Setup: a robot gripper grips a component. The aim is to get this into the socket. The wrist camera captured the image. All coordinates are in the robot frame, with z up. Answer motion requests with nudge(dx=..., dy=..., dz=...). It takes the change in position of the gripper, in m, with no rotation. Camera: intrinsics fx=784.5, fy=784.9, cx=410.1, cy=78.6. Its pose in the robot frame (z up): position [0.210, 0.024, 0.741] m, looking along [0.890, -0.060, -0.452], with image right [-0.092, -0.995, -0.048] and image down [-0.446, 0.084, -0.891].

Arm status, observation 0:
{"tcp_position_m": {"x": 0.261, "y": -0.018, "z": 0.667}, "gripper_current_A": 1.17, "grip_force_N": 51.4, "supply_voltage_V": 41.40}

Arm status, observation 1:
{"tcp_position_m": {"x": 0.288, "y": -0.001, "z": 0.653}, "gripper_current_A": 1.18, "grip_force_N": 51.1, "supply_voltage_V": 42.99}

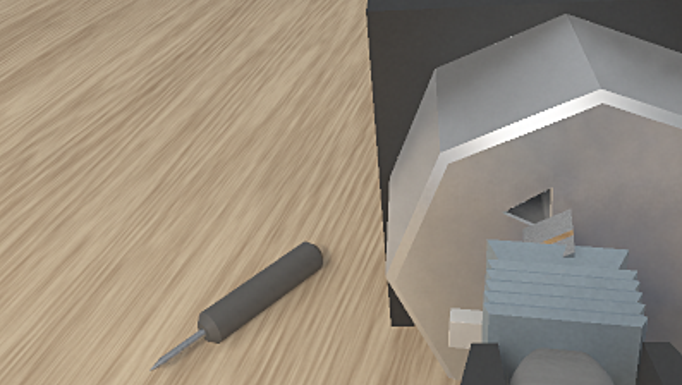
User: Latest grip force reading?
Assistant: 51.1 N
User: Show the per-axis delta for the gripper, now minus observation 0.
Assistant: {"x": 0.027, "y": 0.017, "z": -0.014}
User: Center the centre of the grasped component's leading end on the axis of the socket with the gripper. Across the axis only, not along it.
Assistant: nudge(dx=0.000, dy=0.002, dz=-0.003)
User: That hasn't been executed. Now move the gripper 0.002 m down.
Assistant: nudge(dx=0.000, dy=0.000, dz=-0.002)
